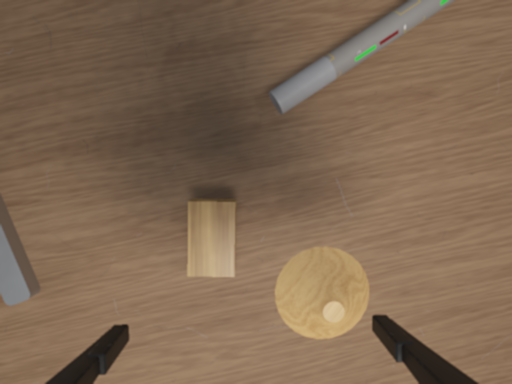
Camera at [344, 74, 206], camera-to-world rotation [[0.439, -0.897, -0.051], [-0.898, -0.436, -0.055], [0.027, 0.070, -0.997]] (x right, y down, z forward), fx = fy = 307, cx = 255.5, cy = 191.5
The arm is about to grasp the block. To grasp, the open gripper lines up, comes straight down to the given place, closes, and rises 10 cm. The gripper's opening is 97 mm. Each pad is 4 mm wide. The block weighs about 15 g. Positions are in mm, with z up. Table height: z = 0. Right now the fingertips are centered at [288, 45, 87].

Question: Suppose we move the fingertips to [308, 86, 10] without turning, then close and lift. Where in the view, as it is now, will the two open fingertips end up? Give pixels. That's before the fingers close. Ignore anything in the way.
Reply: [129, 214] and [281, 210]

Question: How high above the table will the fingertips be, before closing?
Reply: 10 mm

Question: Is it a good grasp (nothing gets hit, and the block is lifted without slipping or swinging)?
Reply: Yes.

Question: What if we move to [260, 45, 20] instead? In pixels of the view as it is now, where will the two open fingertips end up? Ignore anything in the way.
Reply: [151, 315] and [308, 309]

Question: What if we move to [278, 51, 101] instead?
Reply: [86, 370] and [360, 358]

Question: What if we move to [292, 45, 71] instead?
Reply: [146, 306] and [361, 298]

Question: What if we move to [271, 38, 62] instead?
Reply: [146, 342] and [346, 334]

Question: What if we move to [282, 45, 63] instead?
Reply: [144, 315] and [346, 308]

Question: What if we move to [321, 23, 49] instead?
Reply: [222, 255] and [407, 249]

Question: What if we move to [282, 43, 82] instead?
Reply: [132, 340] and [364, 331]
